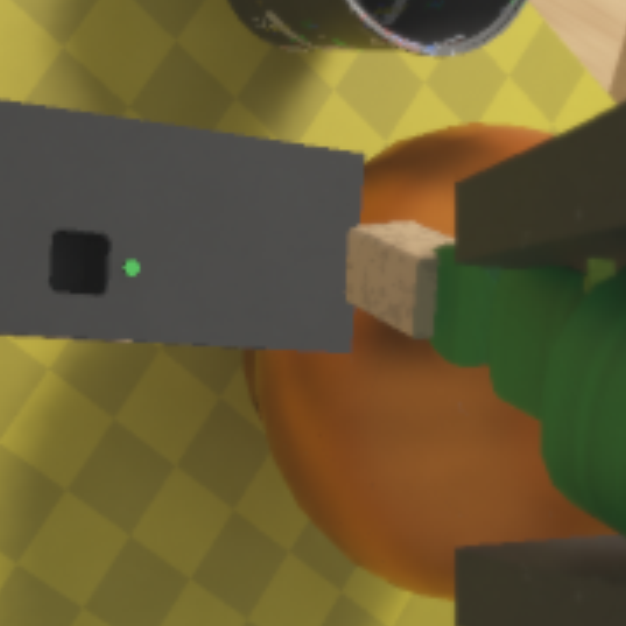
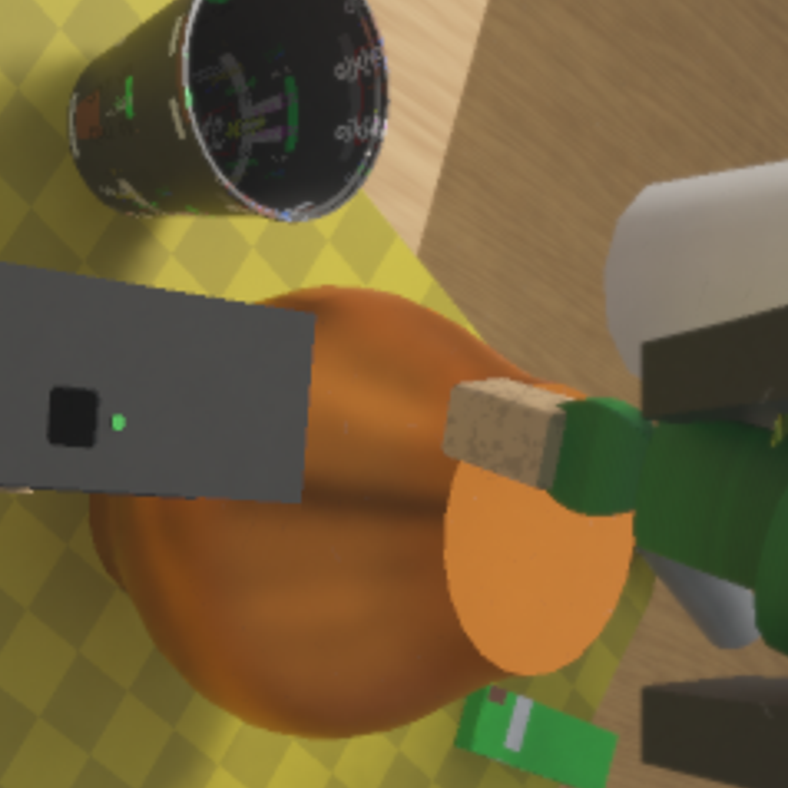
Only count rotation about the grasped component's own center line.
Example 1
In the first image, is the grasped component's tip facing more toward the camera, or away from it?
Away
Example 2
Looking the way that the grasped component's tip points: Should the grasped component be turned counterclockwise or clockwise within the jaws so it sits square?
Clockwise
